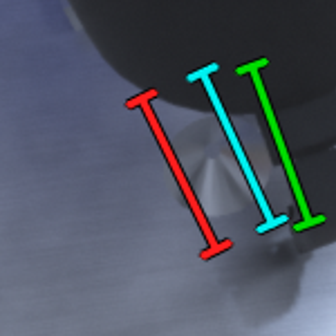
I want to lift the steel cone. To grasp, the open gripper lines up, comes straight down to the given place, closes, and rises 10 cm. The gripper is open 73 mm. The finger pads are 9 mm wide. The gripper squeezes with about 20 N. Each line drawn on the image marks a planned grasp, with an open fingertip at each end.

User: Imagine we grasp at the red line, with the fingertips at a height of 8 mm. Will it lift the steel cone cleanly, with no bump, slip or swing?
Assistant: No
